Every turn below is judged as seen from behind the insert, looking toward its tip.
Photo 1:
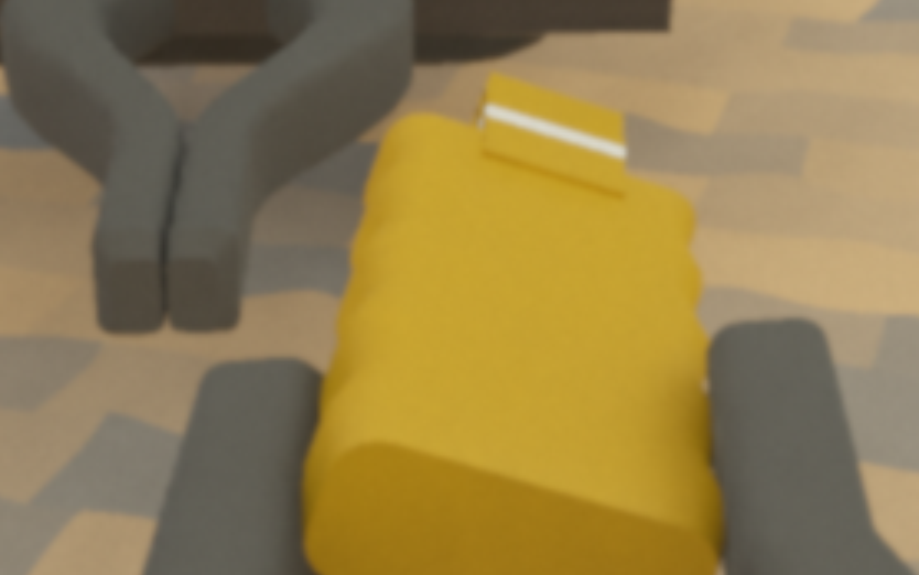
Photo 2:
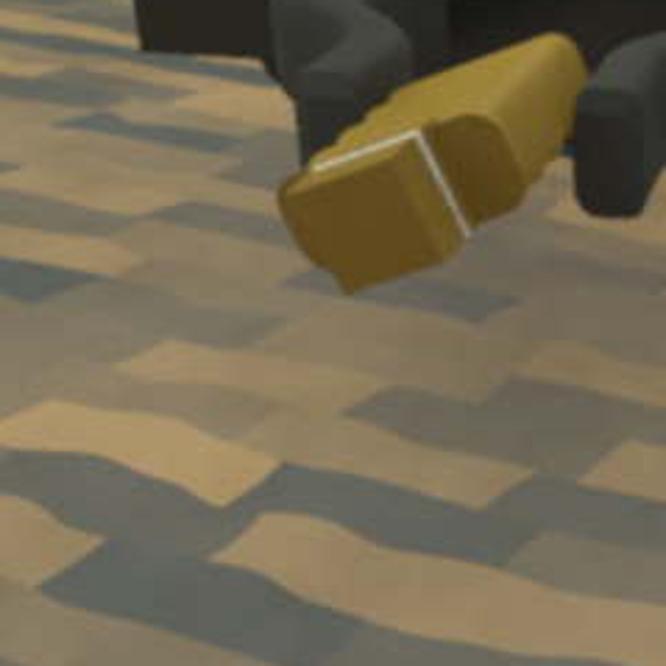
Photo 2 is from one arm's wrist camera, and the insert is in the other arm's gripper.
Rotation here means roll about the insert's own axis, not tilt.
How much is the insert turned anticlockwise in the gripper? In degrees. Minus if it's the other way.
-23
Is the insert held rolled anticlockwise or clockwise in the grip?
clockwise
